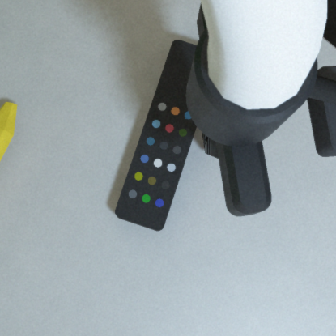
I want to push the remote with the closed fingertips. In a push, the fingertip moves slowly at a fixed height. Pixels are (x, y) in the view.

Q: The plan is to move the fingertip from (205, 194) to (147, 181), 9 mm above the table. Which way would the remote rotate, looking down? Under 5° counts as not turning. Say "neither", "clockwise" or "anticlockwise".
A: clockwise
